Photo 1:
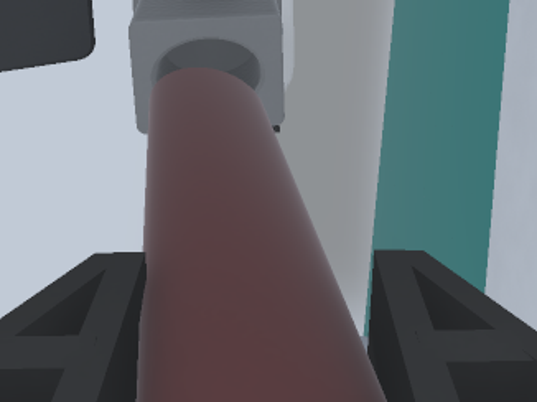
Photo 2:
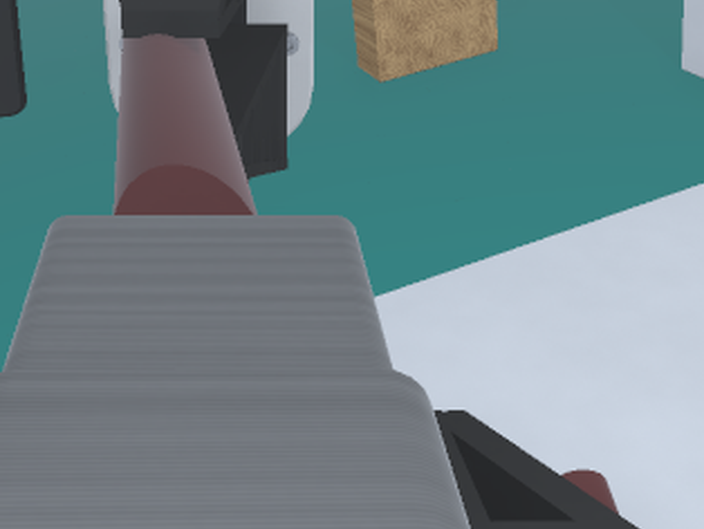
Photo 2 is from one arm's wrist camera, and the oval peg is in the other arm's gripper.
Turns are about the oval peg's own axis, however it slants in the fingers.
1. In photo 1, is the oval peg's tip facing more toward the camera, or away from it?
Away
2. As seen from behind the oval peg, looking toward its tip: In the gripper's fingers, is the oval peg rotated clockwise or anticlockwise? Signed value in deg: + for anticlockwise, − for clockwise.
-22
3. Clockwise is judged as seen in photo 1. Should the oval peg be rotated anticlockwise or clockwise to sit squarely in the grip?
Anticlockwise
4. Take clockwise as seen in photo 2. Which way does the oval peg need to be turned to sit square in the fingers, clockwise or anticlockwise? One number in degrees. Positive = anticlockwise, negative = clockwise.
-22
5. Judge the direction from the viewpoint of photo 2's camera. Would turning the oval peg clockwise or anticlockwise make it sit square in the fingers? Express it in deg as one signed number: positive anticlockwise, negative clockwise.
-22
